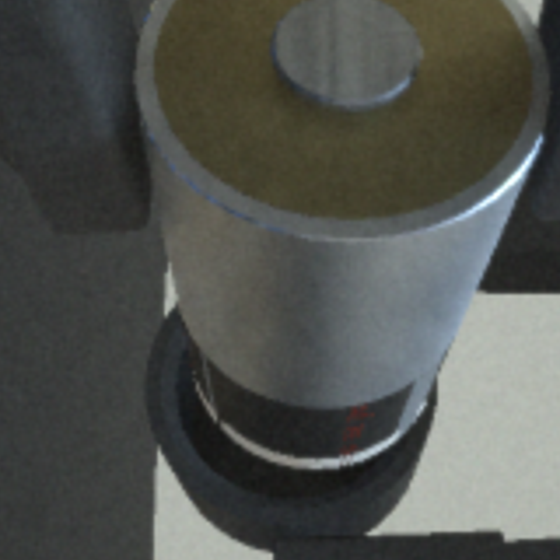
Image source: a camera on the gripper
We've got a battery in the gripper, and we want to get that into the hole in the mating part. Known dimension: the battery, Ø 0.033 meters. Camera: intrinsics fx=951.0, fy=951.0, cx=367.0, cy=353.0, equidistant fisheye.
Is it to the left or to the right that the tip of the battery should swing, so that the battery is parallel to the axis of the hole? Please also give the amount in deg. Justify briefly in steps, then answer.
Tip at (314, 350)
50 mm back along its center line: (336, 134)
If it were straight, that would be at (310, 136)
The difference has a component of 26.7 px to the right
At about 11.49 px/mm, that's 26.7 / 11.49 = 2.3 mm
Its back end leans asin(2.3 / 50) = 3° that way, so its tip points to the left
=> Right, 3°

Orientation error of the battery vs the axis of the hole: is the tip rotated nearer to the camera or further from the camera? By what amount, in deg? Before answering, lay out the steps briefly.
Tip at (314, 350)
50 mm back along its center line: (336, 134)
If it were straight, that would be at (310, 136)
The difference has a component of 0.2 px further from the camera
At about 9.37 px/mm, that's 0.2 / 9.37 = 0.0 mm
Its back end leans asin(0.0 / 50) = 0° that way
=> 0°

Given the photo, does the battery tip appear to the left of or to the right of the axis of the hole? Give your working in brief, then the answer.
Tip at (314, 350), hole at (290, 380)
Gap along the axis ≈ 11.2 mm
Pushed straight in, it lands at (315, 378)
Its miss has a component of 24.4 px to the right
Scale that way ≈ 6.89 px/mm
Offset = 24.4 / 6.89 = 3.5 mm
=> Right
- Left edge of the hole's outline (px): (173, 386)
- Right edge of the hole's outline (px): (407, 373)
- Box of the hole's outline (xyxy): [174, 274, 408, 494]
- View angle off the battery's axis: 22°
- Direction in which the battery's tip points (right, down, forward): [-0.09, 0.37, 0.92]
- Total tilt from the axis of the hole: 3°
